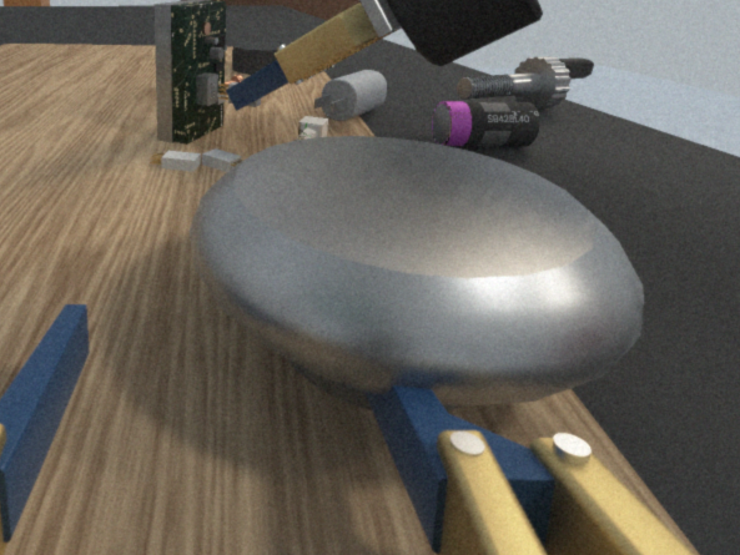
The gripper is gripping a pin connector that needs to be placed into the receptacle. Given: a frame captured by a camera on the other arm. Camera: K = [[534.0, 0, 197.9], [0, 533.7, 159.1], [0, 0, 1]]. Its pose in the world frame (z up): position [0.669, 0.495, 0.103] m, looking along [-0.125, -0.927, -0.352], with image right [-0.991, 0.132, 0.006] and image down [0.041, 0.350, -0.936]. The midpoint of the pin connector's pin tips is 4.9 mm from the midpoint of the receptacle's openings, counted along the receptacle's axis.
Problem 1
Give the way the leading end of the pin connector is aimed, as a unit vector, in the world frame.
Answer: [0.78, -0.63, 0.00]
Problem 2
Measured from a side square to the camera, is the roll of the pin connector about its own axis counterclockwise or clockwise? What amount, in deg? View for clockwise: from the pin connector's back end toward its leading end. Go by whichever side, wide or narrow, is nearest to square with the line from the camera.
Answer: Unclear from this view: probably between 15° clockwise and 26° counterclockwise. I'd look again from closer, or from another side.
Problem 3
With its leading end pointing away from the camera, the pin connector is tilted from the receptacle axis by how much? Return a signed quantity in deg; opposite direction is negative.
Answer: 0
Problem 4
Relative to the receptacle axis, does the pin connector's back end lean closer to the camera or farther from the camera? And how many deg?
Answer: 0°
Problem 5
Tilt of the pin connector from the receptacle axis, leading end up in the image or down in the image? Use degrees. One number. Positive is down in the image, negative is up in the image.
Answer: 0
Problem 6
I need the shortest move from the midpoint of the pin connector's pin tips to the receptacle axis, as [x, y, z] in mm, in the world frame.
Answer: [0.0, -0.1, 0.0]
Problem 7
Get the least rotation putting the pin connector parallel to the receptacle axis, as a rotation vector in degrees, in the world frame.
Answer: [0, 0, 0]
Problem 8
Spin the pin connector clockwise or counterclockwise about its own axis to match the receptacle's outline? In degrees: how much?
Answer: Hard to tell from this view: probably between 14° clockwise and 27° counterclockwise. A closer look or another angle would help.
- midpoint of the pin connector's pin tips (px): (220, 91)
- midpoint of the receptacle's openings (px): (212, 89)
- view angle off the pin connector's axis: 62°
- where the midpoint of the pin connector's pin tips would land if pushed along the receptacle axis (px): (212, 90)
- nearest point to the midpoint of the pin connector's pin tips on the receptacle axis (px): (220, 90)
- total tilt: 0°
